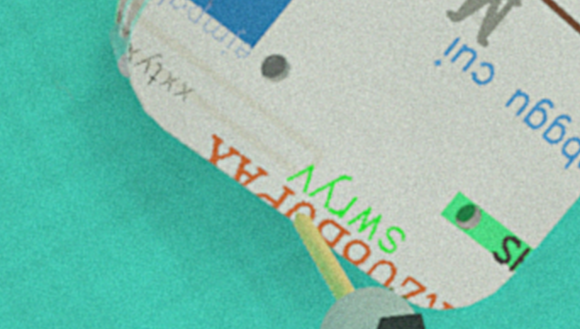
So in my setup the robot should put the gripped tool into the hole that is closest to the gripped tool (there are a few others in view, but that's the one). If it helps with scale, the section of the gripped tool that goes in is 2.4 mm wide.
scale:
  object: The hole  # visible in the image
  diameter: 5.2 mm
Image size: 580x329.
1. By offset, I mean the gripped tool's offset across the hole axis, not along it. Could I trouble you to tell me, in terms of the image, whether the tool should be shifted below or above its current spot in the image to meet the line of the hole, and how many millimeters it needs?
Above, 5.4 mm
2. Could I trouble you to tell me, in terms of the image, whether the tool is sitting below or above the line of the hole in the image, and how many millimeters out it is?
Below, 5.4 mm
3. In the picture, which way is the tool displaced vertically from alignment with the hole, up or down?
Down
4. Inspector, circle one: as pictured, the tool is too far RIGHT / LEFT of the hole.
Left
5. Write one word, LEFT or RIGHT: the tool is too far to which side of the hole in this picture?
LEFT
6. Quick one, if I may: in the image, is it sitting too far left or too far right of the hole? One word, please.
left
